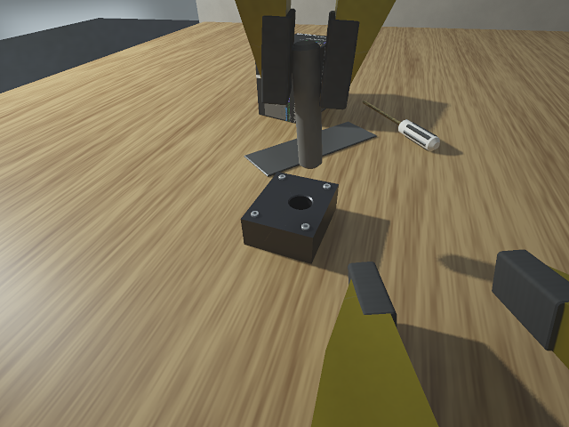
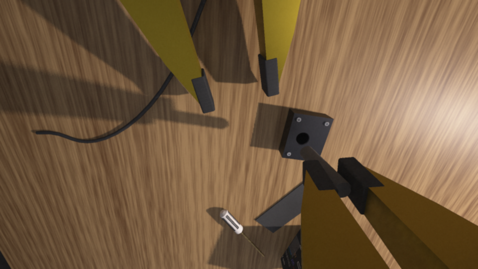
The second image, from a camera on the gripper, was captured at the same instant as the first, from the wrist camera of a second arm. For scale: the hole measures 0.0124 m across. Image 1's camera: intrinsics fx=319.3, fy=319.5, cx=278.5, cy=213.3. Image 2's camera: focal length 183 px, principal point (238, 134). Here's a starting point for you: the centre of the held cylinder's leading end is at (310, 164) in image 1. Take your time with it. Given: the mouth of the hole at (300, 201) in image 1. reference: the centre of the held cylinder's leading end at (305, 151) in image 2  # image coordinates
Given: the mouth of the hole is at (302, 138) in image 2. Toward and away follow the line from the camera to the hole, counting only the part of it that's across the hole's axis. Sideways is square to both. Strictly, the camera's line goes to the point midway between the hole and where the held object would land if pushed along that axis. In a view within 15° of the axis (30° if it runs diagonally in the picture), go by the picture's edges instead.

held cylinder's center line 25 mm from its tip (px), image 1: (308, 115)
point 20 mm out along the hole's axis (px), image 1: (301, 169)
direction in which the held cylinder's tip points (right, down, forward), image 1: [0.10, 0.78, 0.62]
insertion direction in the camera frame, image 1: [0.03, 0.77, 0.63]
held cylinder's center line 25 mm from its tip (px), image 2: (319, 166)
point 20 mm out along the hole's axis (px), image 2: (310, 147)
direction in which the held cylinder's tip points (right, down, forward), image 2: [-0.09, -0.37, 0.93]
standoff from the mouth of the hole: 22.3 mm
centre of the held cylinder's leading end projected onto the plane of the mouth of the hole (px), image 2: (297, 140)
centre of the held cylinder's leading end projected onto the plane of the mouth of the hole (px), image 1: (309, 200)

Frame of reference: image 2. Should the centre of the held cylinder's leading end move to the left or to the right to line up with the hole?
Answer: right

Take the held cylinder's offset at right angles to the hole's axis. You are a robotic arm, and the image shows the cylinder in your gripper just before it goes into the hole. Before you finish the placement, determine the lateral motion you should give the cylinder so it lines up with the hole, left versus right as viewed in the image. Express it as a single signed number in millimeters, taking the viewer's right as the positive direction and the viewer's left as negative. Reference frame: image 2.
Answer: +4.6 mm

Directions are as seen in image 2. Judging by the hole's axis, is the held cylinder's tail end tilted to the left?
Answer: no

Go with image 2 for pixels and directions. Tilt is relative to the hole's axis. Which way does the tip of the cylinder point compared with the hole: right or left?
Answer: Left

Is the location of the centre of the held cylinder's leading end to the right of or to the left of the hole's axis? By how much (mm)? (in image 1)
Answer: 4.6 mm right

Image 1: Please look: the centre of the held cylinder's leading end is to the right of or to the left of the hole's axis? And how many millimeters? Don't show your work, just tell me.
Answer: 4.6 mm right
